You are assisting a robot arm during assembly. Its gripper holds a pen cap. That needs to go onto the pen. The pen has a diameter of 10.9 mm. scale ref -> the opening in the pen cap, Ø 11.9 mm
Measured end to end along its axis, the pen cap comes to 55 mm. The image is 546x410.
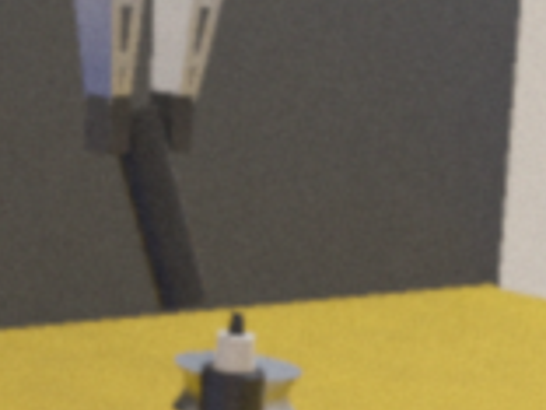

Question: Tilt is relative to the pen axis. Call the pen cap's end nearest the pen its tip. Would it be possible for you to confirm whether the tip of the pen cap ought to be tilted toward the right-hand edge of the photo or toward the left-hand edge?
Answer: It ought to be tilted toward the left-hand edge.
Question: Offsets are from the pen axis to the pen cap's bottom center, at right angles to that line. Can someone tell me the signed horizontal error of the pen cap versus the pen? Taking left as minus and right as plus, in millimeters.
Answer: -14.7 mm
